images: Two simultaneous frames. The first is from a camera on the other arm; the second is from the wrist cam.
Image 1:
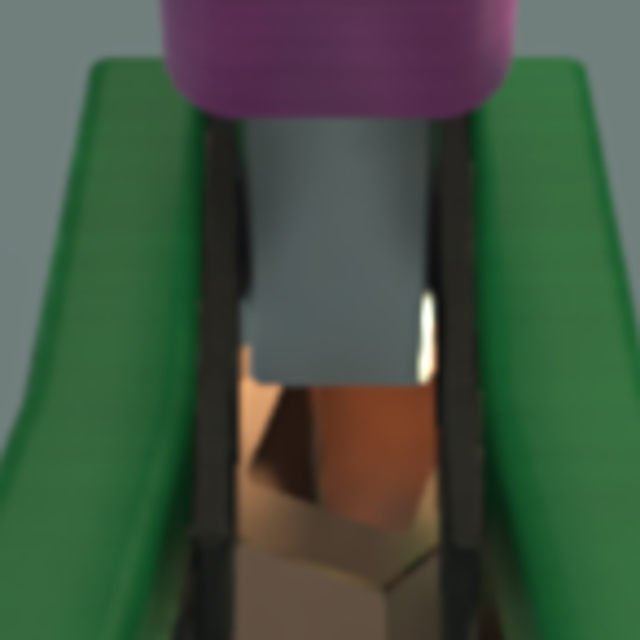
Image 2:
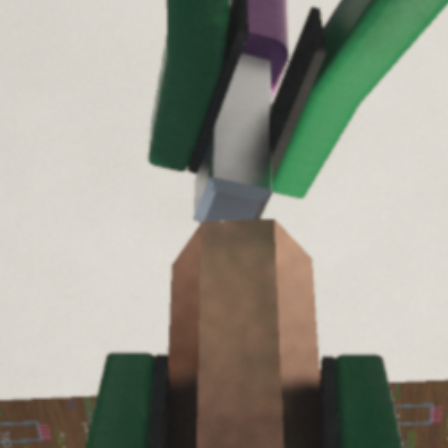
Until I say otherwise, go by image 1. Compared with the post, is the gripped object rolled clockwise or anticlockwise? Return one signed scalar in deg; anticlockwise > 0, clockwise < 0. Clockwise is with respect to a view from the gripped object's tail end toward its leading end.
20.7
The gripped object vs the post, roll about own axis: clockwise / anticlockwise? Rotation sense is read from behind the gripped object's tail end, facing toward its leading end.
anticlockwise
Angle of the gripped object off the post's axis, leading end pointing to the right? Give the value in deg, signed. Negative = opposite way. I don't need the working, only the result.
-1.3
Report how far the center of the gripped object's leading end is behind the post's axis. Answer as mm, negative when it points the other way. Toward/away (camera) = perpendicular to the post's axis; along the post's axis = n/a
-1.7
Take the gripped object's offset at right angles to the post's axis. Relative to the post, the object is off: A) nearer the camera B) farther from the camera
A
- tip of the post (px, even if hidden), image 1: (338, 316)
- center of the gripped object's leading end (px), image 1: (355, 431)
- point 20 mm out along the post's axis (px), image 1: (338, 475)
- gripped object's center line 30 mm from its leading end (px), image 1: (363, 629)
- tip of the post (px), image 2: (232, 212)
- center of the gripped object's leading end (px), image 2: (241, 260)
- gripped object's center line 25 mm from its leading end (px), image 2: (243, 415)
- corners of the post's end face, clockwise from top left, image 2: (213, 188), (266, 199), (250, 236), (198, 224)
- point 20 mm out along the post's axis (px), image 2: (230, 321)
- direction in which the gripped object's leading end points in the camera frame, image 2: [0.00, -0.74, 0.68]
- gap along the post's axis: 10.4 mm
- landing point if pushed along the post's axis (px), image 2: (242, 205)
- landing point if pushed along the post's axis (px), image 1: (356, 345)
